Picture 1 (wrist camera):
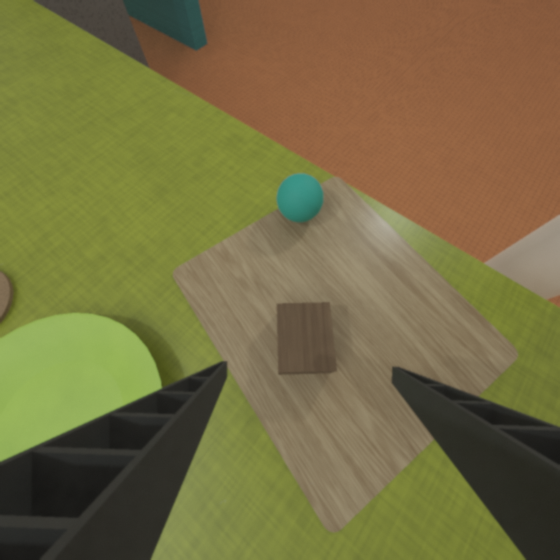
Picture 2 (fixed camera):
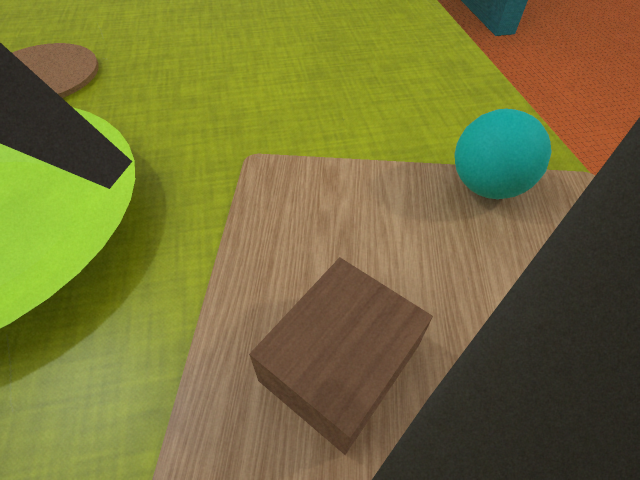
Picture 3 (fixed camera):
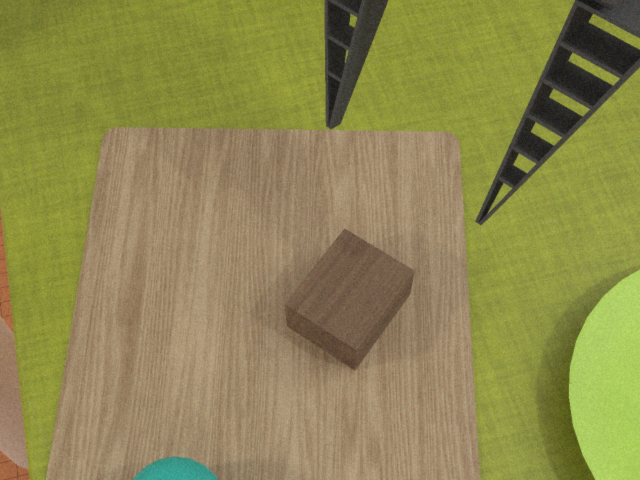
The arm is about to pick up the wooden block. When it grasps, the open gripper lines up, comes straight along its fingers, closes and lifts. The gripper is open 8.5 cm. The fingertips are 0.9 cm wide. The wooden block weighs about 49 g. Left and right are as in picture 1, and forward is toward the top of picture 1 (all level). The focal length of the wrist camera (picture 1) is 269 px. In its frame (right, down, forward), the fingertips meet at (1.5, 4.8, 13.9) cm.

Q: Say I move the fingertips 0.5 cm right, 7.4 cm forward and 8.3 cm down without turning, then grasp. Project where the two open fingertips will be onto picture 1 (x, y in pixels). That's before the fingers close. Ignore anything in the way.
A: (255, 291) and (349, 294)

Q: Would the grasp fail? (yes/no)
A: yes
